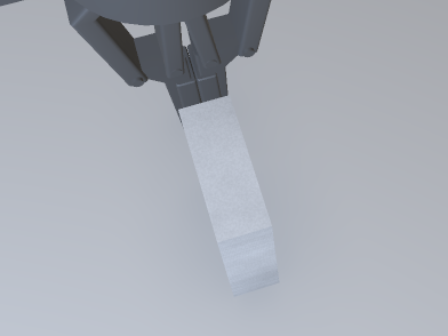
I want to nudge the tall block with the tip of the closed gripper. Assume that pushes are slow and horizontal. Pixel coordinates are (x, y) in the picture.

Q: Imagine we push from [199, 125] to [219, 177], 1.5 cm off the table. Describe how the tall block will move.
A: It slides along with almost no turn.

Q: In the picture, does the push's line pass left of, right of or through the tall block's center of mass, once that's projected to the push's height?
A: Through it

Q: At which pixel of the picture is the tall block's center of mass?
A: [232, 201]
